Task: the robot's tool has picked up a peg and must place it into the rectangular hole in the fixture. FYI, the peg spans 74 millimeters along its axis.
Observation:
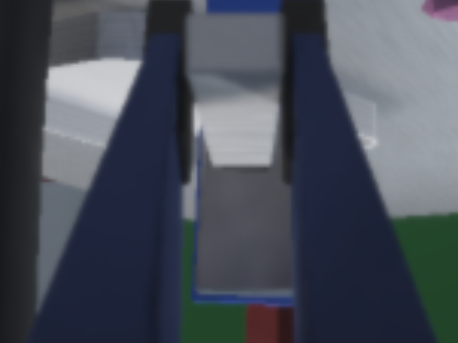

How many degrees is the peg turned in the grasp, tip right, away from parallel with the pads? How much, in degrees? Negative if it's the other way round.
0
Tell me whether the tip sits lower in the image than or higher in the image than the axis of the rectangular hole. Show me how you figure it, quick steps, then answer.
Tip at (241, 147), rectangular hole at (245, 155)
Gap along the axis ≈ 66.1 mm
Pushed straight in, it lands at (235, 193)
Its miss has a component of 38.5 px down in the image
Scale that way ≈ 3.61 px/mm
Offset = 38.5 / 3.61 = 10.7 mm
=> Lower
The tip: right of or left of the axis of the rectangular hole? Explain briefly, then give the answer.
Tip at (241, 147), rectangular hole at (245, 155)
Gap along the axis ≈ 66.1 mm
Pushed straight in, it lands at (235, 193)
Its miss has a component of 9.6 px left
Scale that way ≈ 3.73 px/mm
Offset = 9.6 / 3.73 = 2.6 mm
=> Left
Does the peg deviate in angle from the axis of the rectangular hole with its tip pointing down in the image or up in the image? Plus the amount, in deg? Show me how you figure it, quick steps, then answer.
Tip at (241, 147)
50 mm back along its center line: (237, 88)
If it were straight, that would be at (250, 80)
The difference has a component of 8.8 px down in the image
At about 6.74 px/mm, that's 8.8 / 6.74 = 1.3 mm
Its tail end leans asin(1.3 / 50) = 1° that way, so its tip points up in the image
=> 1° up
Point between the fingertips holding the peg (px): (236, 27)
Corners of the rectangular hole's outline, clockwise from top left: (222, 138), (269, 140), (268, 171), (220, 170)
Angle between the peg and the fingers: 67°
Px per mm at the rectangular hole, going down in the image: 3.6
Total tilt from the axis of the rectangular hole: 2°
